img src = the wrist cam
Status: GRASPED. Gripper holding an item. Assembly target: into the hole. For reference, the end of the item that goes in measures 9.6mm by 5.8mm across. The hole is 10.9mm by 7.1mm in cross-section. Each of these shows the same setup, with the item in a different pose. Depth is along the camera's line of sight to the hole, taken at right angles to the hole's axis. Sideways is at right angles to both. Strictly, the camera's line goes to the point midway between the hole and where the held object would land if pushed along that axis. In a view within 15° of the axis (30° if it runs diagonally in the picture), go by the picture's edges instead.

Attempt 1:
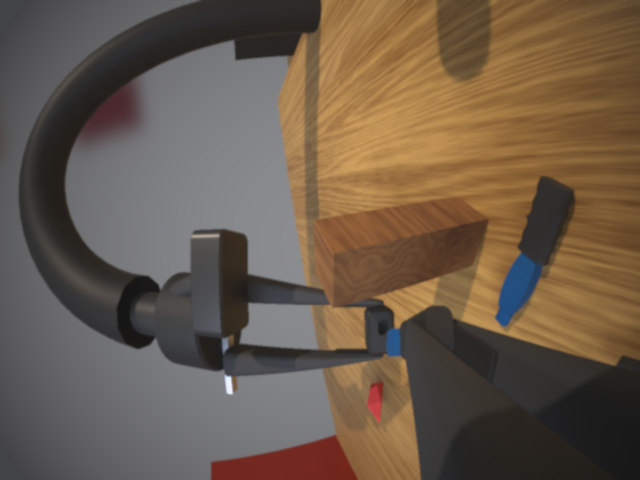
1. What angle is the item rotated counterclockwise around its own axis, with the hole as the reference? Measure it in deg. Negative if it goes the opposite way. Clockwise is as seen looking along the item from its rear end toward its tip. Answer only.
-4
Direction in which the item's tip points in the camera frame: [0.02, 0.40, 0.92]

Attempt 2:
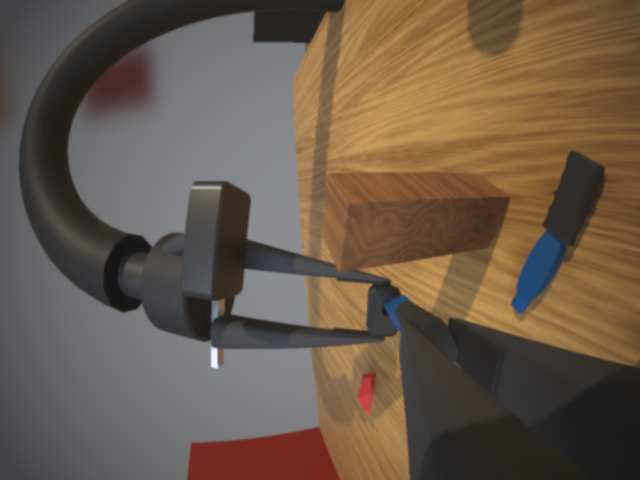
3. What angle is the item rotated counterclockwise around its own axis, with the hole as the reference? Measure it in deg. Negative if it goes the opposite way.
31
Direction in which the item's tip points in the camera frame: [0.02, 0.05, 1.00]

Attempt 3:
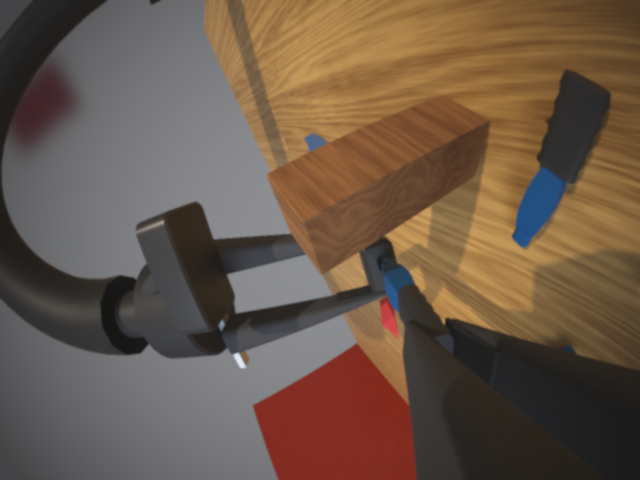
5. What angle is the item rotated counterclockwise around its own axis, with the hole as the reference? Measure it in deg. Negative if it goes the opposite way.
-6
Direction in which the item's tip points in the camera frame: [-0.02, -0.27, 0.96]

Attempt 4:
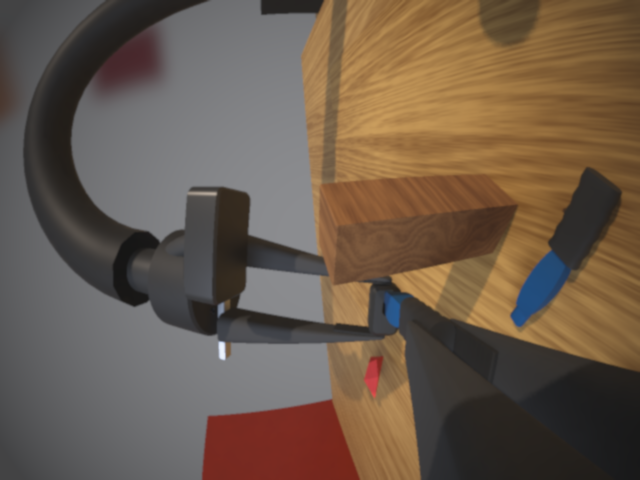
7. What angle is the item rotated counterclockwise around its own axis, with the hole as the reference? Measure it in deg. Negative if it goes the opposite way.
1
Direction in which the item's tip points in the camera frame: [0.01, 0.00, 1.00]

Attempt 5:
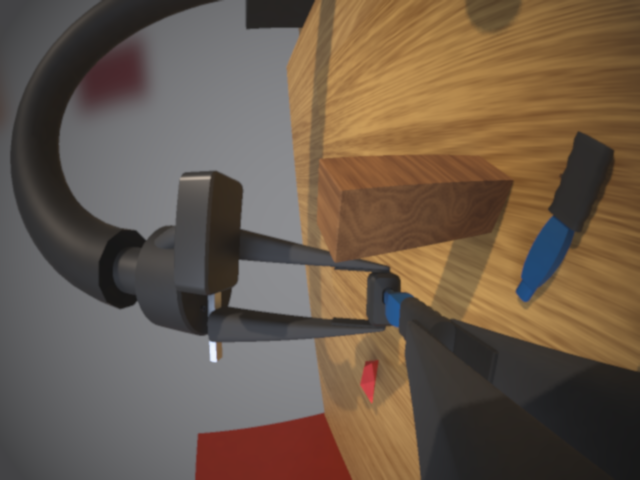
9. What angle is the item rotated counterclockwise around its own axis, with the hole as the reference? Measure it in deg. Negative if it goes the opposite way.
0
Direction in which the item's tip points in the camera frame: [0.01, 0.00, 1.00]

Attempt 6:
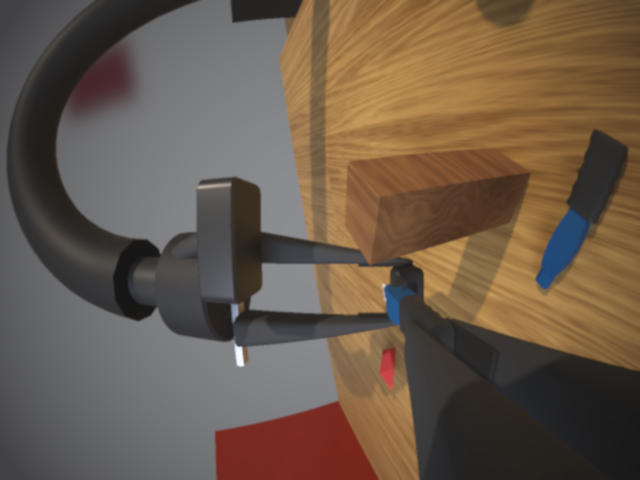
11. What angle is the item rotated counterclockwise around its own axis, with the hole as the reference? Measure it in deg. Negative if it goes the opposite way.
2
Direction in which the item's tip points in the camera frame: [0.01, -0.05, 1.00]

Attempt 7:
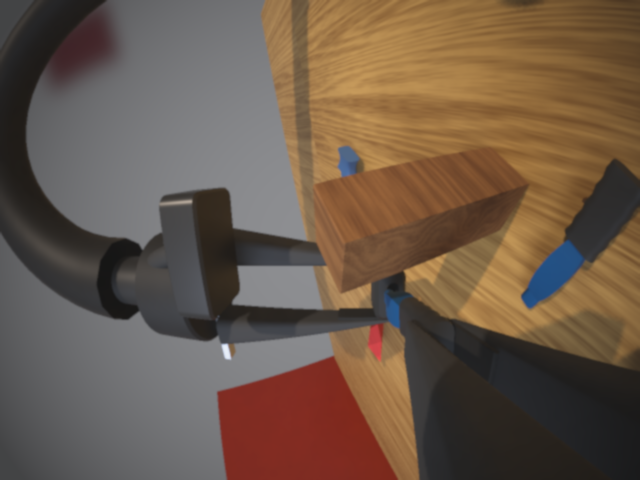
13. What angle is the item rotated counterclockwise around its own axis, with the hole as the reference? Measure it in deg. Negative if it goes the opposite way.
0
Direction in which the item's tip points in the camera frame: [0.01, 0.00, 1.00]

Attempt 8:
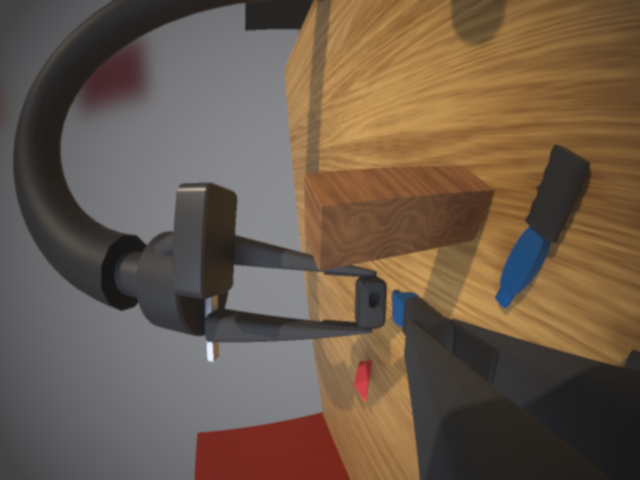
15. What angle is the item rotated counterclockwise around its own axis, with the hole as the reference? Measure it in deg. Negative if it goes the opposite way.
0
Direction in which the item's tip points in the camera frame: [0.07, 0.00, 1.00]
